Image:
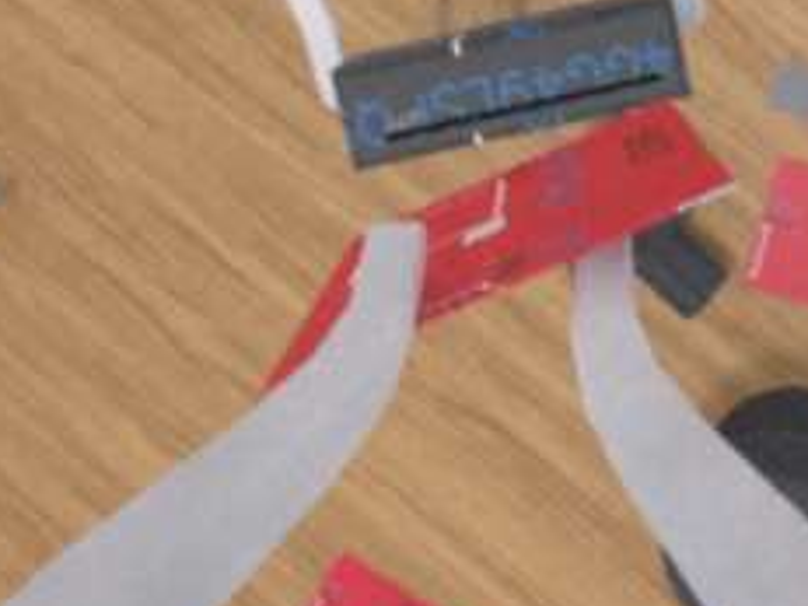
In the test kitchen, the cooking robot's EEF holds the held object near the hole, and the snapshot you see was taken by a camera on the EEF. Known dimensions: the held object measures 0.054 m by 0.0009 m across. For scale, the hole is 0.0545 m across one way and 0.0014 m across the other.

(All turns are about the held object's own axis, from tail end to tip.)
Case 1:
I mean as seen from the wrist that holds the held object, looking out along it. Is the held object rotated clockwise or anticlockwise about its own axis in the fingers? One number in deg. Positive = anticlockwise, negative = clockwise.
26
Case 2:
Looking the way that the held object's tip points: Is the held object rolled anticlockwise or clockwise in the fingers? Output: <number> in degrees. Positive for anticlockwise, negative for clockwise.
26
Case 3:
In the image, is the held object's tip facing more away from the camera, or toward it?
Away
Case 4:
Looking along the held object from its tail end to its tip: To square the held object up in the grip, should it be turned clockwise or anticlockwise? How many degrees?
26 degrees clockwise
